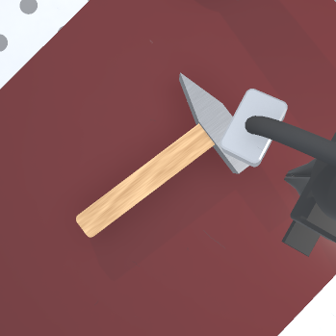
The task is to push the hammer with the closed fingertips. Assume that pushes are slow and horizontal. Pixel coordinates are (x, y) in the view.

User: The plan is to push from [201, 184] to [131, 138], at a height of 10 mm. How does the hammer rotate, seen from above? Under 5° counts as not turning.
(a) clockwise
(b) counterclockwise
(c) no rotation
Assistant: a
